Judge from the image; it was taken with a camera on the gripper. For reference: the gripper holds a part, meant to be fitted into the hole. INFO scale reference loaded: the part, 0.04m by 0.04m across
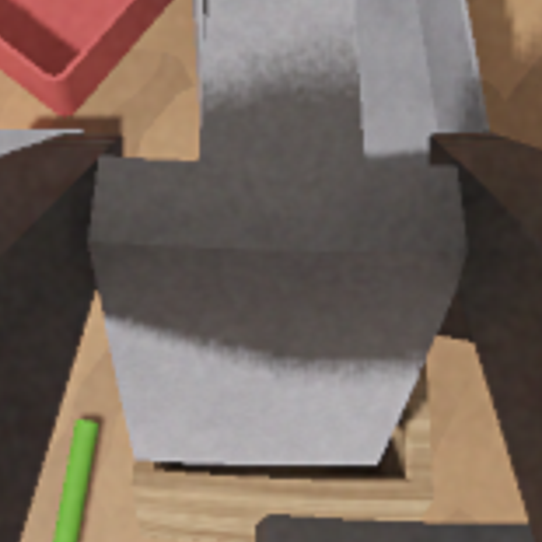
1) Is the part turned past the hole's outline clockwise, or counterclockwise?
counterclockwise

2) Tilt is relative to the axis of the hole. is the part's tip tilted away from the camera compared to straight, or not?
yes

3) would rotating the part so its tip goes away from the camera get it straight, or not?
no

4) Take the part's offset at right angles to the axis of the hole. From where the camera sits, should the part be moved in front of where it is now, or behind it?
behind

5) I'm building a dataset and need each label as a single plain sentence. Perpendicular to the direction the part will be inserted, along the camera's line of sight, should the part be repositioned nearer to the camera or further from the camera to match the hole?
It should be repositioned further from the camera.

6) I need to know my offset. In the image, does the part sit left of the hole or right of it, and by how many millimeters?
Left of it, 5.4 mm
